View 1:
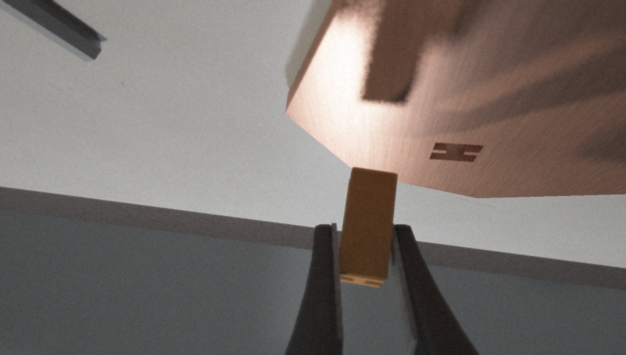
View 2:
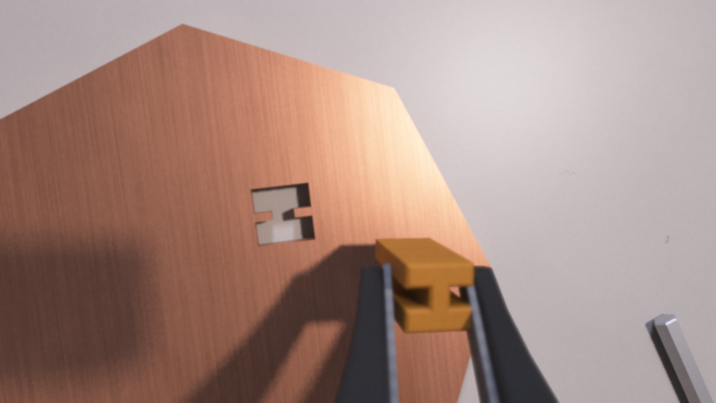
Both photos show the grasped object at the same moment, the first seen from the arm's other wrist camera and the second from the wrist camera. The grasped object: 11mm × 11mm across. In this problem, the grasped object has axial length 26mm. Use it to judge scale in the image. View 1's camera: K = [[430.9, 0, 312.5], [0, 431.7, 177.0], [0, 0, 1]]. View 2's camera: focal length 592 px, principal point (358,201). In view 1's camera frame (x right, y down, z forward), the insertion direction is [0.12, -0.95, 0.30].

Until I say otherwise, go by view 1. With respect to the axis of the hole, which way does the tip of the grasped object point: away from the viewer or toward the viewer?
Away

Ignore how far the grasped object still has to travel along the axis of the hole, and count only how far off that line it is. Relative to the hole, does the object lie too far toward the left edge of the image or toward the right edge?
It lies too far toward the left edge.

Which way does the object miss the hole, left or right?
left
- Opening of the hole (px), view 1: (455,152)
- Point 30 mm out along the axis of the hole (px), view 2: (281,224)
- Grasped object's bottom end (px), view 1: (372,177)
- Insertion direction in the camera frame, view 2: [-0.12, -0.03, 0.99]
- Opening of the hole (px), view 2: (283,214)
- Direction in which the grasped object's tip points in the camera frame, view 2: [-0.16, -0.10, 0.98]
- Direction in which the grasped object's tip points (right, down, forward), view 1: [0.16, -0.92, 0.36]
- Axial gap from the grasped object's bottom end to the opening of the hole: 13 mm
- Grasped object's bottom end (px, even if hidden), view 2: (401,265)
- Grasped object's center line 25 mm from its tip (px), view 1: (359,277)

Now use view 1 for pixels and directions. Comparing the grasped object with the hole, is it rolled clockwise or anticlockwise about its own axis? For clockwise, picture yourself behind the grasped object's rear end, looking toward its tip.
Clockwise

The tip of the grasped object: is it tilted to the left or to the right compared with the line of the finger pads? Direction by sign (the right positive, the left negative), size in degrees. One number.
9
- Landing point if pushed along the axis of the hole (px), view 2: (390,256)
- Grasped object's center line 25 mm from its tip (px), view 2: (438,297)
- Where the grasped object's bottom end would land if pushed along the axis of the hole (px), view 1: (375,129)

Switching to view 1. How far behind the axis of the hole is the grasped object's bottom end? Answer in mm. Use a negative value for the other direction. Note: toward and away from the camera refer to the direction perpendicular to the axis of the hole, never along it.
-14

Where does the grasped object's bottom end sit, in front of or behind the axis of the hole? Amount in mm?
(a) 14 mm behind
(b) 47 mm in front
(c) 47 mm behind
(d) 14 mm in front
d
